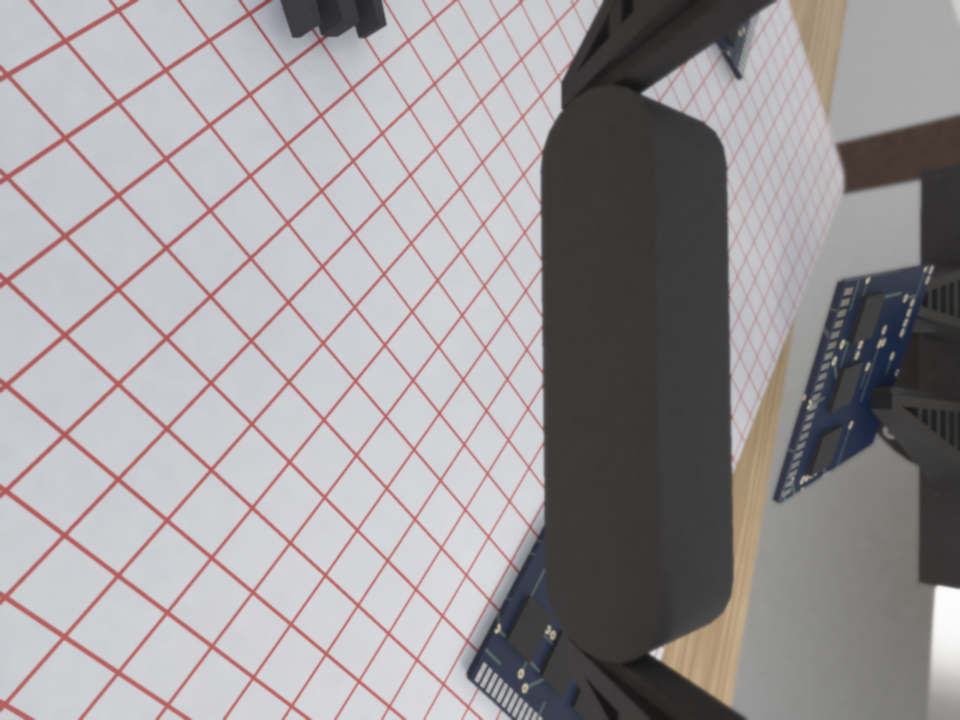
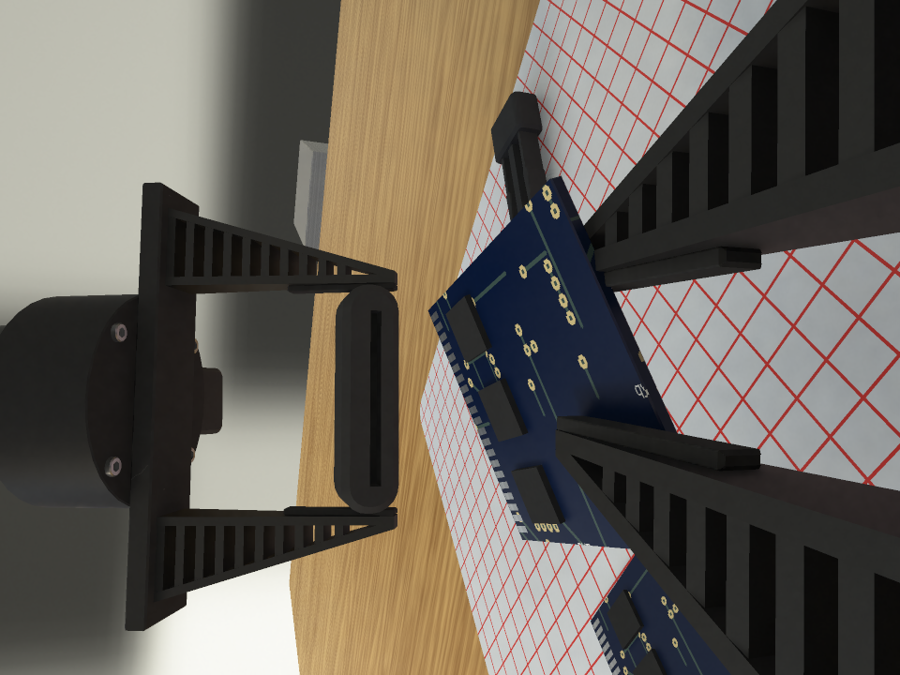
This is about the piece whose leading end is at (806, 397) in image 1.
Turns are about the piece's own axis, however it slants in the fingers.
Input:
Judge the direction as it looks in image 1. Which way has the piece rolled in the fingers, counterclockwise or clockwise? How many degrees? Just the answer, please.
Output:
20.2° clockwise
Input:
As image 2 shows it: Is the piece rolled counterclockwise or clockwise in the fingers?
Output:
Counterclockwise
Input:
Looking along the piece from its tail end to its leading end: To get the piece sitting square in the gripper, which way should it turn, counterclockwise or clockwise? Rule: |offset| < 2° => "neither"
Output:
Clockwise
